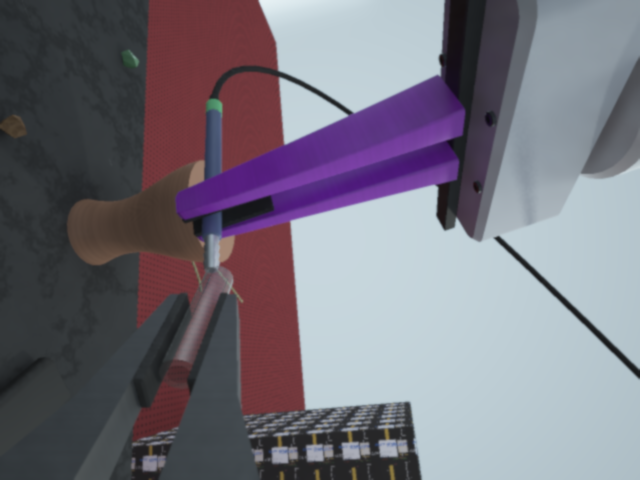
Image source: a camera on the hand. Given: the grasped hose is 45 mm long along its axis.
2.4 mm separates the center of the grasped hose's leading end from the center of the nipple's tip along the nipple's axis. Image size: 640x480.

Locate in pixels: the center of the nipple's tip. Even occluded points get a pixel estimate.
[211, 270]
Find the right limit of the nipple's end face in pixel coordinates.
[217, 270]
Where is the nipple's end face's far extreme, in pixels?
[211, 273]
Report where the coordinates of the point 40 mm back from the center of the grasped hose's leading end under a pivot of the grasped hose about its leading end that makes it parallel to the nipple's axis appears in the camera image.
[218, 397]
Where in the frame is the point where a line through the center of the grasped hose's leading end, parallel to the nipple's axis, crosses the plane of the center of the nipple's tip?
[219, 271]
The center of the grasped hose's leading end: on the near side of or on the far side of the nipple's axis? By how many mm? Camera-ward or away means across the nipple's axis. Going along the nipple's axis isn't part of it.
far side, 1 mm
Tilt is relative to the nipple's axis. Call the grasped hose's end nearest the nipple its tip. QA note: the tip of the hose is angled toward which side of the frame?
Right
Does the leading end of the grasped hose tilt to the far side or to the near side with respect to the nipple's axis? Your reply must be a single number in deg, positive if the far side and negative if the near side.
27
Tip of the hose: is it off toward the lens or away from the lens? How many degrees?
Away from the lens, 27°
